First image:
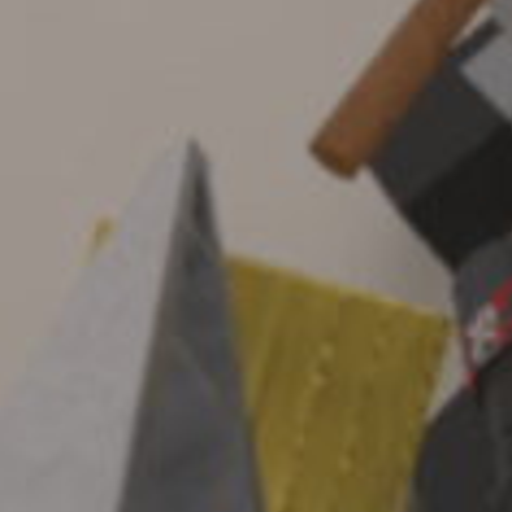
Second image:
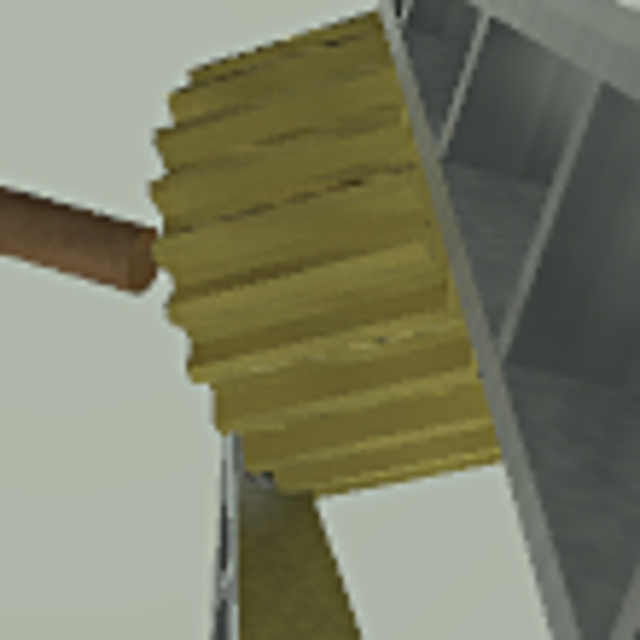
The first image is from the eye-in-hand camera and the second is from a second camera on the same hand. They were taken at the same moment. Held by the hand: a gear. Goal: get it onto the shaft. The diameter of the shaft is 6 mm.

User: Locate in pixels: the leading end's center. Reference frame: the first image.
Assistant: (276, 268)
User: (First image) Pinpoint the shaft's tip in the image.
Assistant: (331, 161)
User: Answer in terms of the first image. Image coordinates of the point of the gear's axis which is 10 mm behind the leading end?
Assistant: (249, 365)
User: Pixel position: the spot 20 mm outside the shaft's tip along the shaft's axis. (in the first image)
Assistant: (215, 313)
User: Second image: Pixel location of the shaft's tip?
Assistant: (145, 261)
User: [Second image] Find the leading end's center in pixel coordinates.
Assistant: (270, 277)
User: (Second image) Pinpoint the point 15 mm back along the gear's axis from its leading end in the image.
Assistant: (434, 234)
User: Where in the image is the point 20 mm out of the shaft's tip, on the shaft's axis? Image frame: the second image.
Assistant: (352, 321)
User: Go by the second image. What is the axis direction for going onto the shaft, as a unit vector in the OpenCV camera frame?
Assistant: [-0.83, -0.22, 0.52]
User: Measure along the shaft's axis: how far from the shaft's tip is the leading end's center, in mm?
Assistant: 12.5 mm
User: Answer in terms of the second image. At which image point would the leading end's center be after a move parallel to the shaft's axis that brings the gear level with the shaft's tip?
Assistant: (143, 241)
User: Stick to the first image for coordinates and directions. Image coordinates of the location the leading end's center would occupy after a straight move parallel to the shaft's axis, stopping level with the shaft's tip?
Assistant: (347, 174)
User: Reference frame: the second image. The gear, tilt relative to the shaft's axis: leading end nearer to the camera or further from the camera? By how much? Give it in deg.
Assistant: further, 5°
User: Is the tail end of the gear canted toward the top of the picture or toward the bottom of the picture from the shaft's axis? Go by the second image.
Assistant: up
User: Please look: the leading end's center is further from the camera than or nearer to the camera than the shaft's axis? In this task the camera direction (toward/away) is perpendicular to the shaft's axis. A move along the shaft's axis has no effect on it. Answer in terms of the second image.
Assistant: nearer
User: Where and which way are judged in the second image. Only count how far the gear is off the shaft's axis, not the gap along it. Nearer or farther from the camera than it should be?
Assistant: nearer
